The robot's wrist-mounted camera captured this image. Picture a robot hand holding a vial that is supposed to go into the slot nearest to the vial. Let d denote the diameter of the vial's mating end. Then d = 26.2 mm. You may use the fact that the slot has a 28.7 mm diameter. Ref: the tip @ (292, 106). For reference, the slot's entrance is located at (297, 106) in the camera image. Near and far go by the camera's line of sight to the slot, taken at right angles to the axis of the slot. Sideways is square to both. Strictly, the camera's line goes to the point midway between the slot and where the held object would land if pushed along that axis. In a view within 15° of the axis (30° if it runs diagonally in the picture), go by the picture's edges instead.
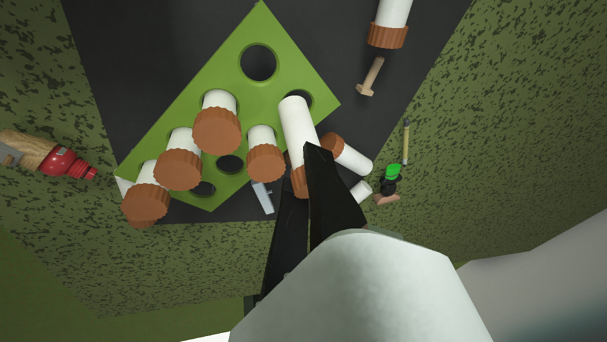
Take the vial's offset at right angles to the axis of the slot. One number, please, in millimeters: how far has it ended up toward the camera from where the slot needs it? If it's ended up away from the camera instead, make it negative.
+4.7 mm

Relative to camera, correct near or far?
Far

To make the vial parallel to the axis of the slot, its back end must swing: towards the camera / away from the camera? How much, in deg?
Towards, 18°

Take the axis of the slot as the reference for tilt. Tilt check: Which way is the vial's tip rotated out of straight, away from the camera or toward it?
The tip is rotated 18° toward the camera.
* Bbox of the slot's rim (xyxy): [282, 90, 312, 119]
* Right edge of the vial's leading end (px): (304, 101)
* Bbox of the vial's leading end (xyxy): [279, 95, 304, 115]
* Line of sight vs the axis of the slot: 30°
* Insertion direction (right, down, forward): [-0.23, -0.68, 0.70]
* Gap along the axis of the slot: 4.3 mm
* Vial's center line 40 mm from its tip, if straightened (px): (302, 130)
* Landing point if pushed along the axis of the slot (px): (291, 103)
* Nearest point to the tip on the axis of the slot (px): (298, 108)
